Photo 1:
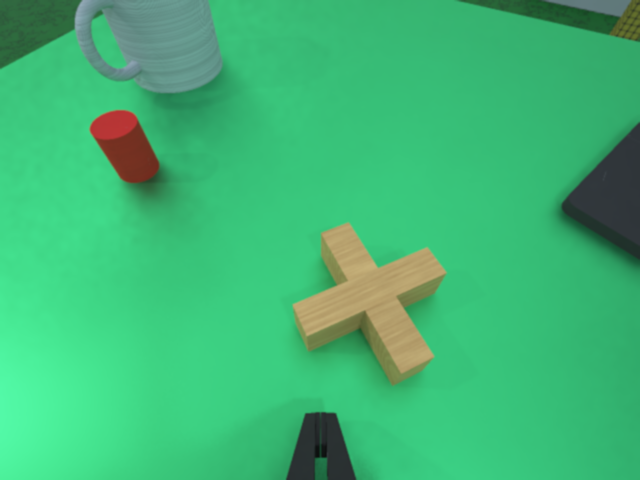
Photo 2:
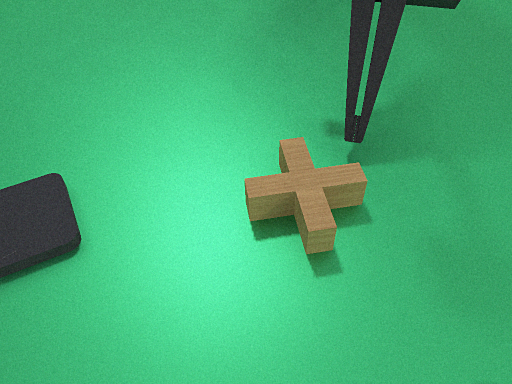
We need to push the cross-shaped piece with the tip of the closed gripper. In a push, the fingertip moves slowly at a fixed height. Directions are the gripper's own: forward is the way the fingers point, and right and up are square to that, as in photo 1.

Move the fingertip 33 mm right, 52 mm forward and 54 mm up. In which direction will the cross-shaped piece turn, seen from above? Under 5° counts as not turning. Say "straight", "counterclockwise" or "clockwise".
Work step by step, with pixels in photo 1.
The push goes from (320, 417) to (378, 272).
In photo 1, it goes mostly up.
The center of mass is at (369, 298).
The push's line passes through the center of mass.
Pushing up, through the center of mass, slides it with almost no turn.
Answer: straight

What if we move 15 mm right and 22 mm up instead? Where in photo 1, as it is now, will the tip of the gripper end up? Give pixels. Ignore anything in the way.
(354, 373)

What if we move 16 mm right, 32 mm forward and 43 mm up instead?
(351, 302)
